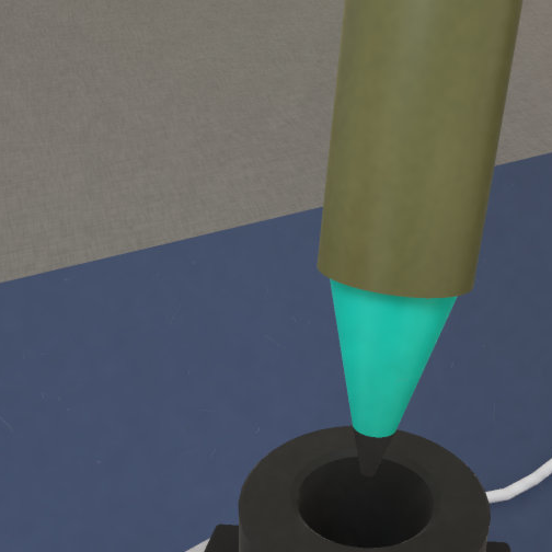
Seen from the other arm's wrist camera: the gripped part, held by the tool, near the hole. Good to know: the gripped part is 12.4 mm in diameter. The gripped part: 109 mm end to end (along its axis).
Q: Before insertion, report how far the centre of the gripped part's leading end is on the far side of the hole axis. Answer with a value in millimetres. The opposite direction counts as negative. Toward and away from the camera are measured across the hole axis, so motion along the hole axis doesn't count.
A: -4.1
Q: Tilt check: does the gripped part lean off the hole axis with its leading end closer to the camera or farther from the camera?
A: Closer
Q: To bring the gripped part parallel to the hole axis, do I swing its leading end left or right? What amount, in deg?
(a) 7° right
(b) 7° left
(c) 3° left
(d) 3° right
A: d
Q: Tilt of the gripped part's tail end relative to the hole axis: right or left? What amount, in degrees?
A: 3° right
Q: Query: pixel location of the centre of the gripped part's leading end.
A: [368, 472]
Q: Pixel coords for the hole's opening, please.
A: [366, 492]
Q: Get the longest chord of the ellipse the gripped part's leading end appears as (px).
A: 14
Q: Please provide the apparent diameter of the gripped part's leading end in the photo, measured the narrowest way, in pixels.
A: 8
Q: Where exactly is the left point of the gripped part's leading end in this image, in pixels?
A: [360, 471]
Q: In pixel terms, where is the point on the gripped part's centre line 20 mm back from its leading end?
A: [399, 246]
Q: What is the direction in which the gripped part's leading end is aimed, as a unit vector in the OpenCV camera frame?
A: [-0.13, 0.96, 0.26]
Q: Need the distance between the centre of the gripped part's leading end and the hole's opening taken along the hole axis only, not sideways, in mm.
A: 5.3
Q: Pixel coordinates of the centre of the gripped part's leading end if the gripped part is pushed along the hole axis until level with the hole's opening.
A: [364, 522]
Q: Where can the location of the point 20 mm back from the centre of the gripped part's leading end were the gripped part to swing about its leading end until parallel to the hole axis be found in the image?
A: [384, 250]
